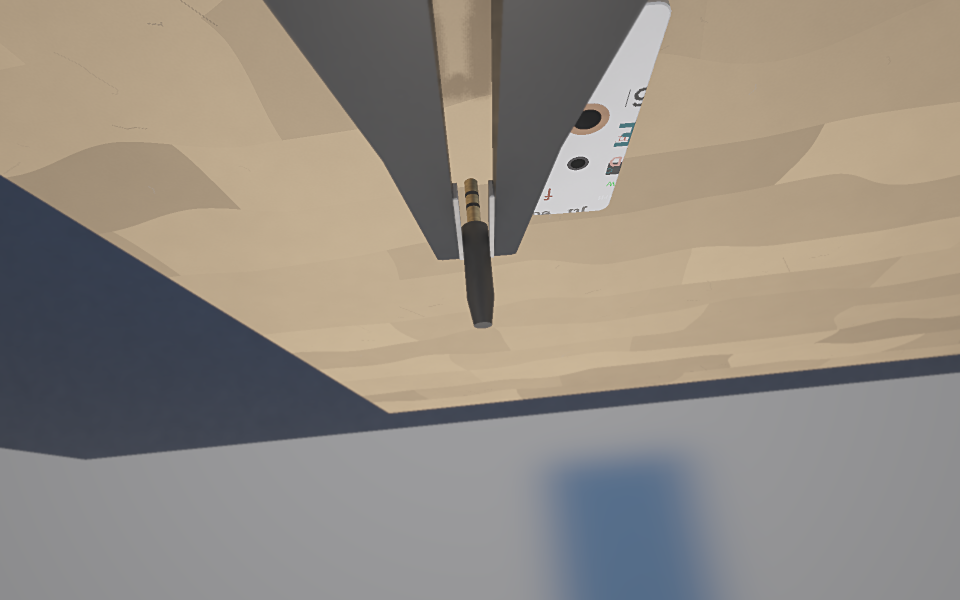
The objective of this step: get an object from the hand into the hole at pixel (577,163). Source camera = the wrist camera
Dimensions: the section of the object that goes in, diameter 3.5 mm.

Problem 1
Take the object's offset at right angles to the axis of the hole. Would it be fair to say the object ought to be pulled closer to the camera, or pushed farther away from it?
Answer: pushed
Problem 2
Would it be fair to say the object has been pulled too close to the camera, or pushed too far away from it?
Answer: pulled
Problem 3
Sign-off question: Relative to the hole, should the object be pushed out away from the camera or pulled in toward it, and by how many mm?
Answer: Out away from the camera, 6.5 mm
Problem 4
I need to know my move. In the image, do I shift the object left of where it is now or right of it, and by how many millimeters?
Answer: Right of it, 28.6 mm
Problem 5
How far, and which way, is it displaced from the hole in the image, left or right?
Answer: 28.6 mm left
